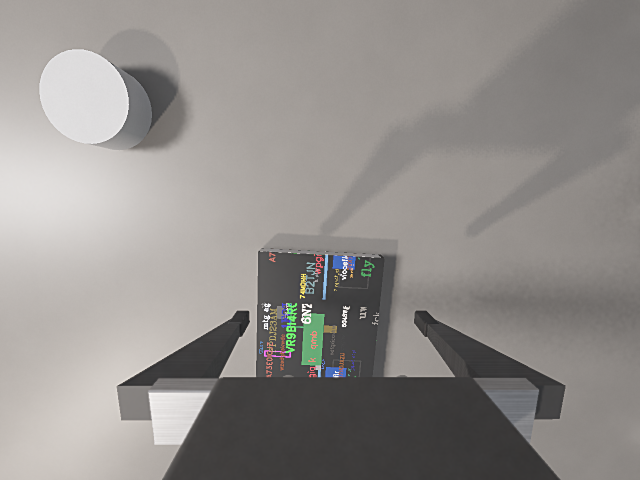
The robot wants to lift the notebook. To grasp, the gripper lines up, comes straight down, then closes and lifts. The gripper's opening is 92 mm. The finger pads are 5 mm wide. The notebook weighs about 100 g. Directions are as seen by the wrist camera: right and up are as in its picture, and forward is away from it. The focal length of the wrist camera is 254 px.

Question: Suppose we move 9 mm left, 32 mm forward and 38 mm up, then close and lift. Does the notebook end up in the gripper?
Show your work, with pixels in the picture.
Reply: Open fingertips: [249, 247] and [383, 247]
Their height above the table: 6 mm
Way in: clear.
The fingers overlap it by 5 mm from their tips.
They only catch its edge, so the first finger pushes it aside.
Answer: No
